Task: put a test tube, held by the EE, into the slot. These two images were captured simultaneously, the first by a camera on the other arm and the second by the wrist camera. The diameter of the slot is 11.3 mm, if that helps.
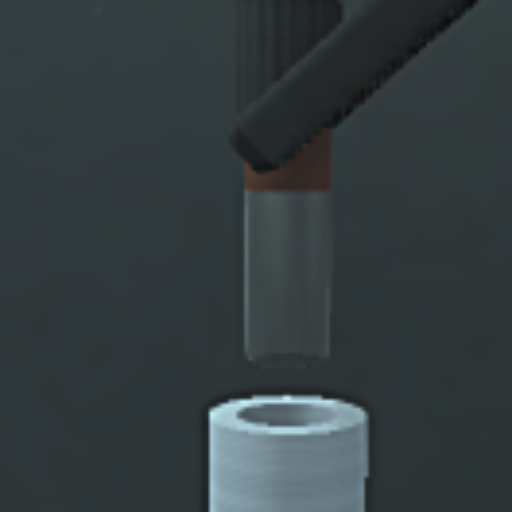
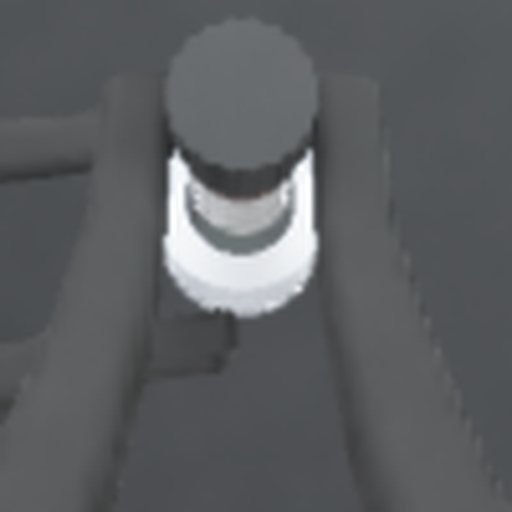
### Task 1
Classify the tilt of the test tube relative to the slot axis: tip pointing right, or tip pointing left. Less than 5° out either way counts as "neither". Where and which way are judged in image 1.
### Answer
neither
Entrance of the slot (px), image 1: (287, 414)
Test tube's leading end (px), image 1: (287, 360)
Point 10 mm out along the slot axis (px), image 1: (287, 325)
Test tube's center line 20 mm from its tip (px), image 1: (288, 180)
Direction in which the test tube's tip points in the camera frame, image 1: [0.00, 0.99, 0.14]
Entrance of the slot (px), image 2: (241, 197)
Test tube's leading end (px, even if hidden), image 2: (241, 186)
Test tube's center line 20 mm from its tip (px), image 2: (241, 143)
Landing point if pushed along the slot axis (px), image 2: (241, 197)
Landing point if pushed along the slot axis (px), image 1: (287, 414)
